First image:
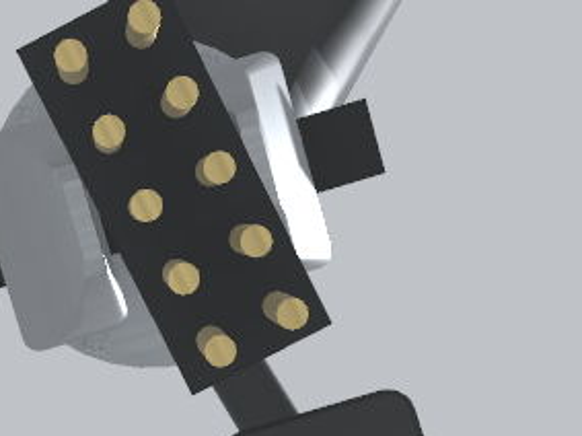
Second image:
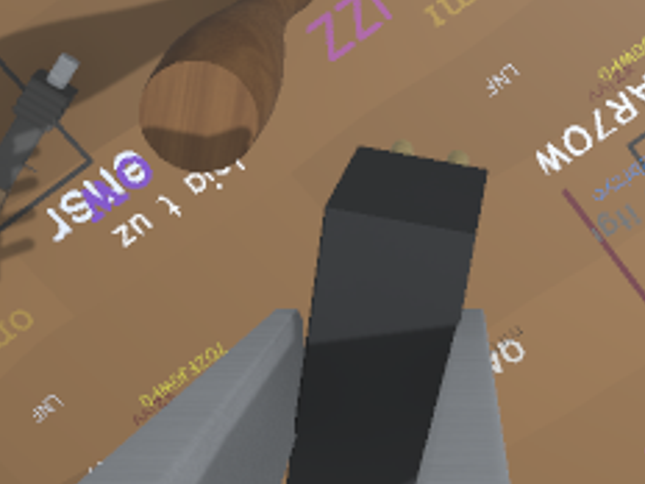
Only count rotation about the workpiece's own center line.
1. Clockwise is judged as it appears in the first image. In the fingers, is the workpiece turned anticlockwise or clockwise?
anticlockwise

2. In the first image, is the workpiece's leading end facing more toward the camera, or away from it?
toward
